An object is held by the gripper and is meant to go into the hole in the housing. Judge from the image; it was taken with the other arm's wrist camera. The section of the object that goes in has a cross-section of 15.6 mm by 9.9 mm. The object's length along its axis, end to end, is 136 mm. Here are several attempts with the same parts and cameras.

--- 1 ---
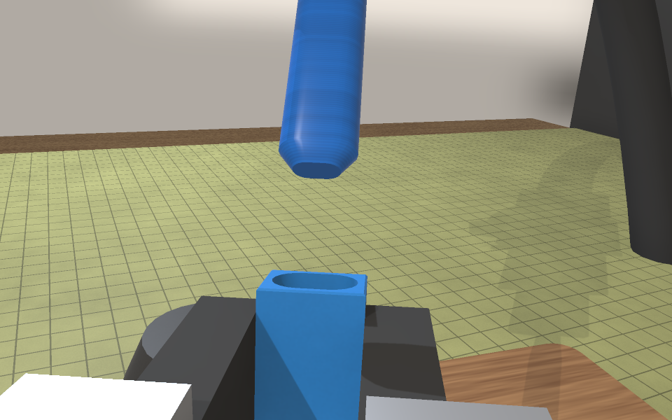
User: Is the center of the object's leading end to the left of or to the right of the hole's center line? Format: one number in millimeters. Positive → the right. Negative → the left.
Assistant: 0
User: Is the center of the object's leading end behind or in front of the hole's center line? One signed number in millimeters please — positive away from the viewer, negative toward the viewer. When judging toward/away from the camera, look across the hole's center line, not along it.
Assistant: -2
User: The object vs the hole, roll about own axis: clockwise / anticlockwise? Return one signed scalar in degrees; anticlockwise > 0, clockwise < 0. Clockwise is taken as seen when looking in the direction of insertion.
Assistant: 2
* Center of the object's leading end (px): (316, 170)
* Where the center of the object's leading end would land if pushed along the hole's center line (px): (313, 283)

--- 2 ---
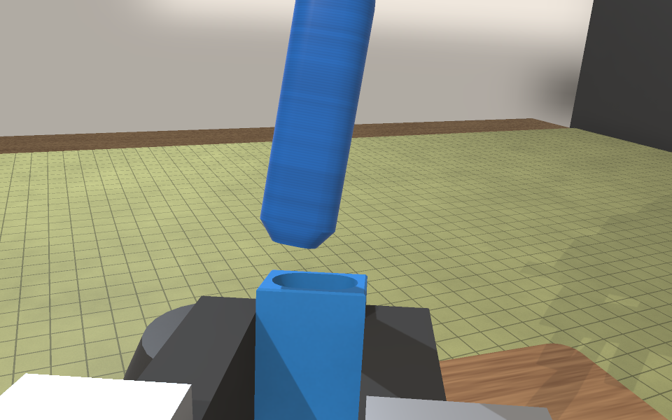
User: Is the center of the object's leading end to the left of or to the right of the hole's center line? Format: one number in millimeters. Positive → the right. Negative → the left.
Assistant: -4
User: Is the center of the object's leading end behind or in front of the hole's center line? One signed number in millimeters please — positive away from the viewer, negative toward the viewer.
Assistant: 3
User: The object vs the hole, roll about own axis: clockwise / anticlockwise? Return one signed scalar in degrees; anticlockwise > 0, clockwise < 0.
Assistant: -4
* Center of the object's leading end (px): (294, 243)
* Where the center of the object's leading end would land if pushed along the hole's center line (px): (293, 276)
